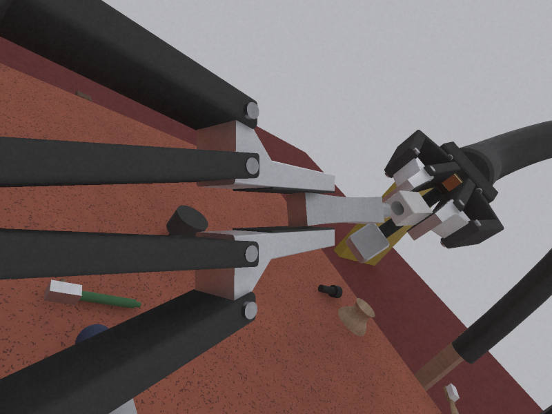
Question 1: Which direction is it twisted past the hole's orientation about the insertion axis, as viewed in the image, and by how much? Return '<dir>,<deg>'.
clockwise,28.6
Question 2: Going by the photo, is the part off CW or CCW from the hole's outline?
It's off 28.6° CW.
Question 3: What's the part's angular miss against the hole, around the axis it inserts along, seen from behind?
28.6 degrees clockwise
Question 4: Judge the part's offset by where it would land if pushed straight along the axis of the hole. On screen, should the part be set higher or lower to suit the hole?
higher
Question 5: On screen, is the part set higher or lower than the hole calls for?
lower
